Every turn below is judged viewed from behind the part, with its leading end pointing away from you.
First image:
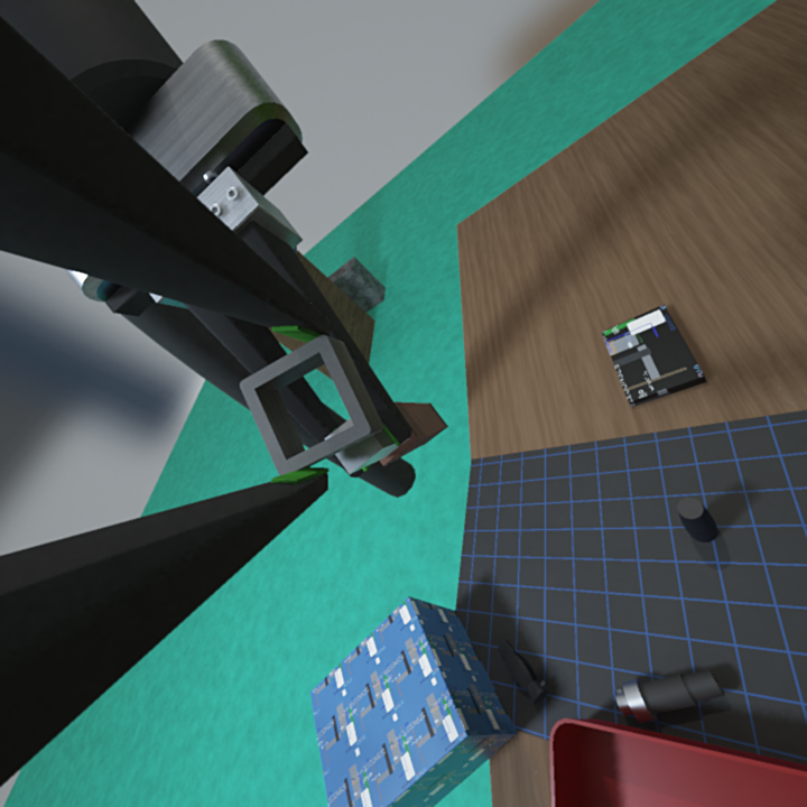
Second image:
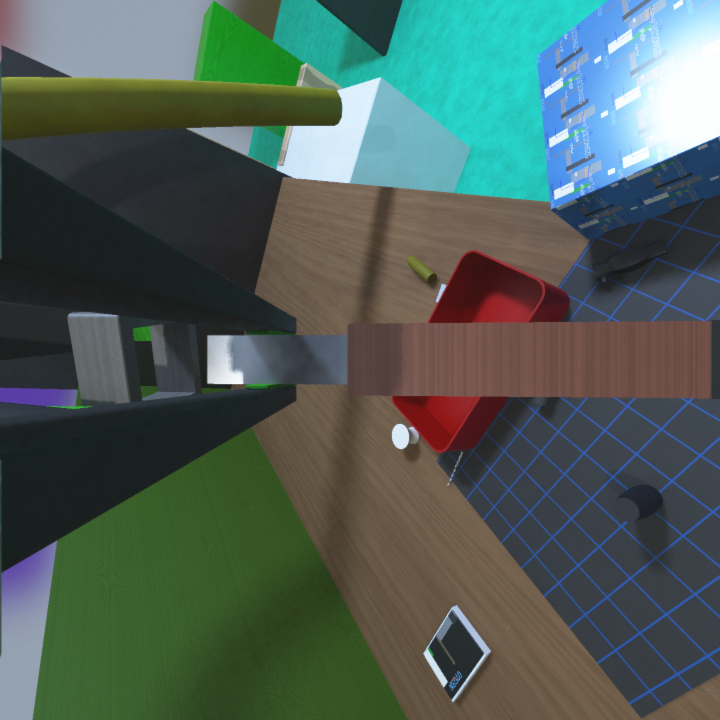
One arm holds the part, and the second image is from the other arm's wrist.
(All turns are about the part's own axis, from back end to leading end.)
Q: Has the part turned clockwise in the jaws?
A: no
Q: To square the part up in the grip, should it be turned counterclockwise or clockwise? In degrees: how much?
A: 26.7° clockwise
